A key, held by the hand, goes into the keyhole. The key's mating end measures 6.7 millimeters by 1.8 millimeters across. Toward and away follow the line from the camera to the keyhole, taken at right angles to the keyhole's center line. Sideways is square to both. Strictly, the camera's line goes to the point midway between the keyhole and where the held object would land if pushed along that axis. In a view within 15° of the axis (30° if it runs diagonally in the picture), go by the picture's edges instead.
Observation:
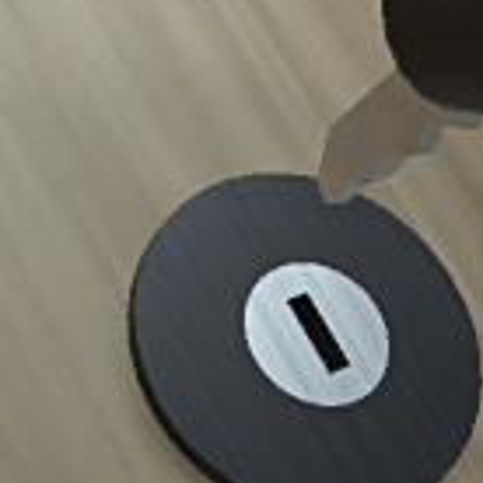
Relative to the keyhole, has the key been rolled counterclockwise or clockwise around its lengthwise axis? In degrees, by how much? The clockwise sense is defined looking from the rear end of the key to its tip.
Clockwise, 11°
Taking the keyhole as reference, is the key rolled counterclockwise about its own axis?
No
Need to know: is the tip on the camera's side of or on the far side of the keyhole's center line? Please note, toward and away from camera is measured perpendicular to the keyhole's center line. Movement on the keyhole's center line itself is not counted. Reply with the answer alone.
Camera's side
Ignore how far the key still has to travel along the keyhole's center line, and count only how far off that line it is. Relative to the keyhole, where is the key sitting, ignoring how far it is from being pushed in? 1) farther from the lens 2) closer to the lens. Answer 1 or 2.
2
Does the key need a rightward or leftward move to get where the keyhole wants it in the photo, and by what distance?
Rightward, 6.2 mm
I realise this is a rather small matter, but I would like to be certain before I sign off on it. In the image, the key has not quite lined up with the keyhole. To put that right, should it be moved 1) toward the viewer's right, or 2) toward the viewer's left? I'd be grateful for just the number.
1
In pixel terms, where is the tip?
(331, 189)
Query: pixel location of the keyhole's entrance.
(318, 332)
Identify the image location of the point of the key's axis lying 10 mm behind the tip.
(415, 117)
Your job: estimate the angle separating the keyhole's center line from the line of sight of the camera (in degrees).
39°
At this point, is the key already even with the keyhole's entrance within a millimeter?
No
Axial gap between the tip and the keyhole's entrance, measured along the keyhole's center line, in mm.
21.2 mm
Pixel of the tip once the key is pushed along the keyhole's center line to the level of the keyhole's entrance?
(210, 337)
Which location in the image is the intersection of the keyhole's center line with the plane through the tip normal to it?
(444, 192)
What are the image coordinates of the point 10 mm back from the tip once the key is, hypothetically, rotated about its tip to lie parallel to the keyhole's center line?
(397, 108)
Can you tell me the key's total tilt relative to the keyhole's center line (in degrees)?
8°
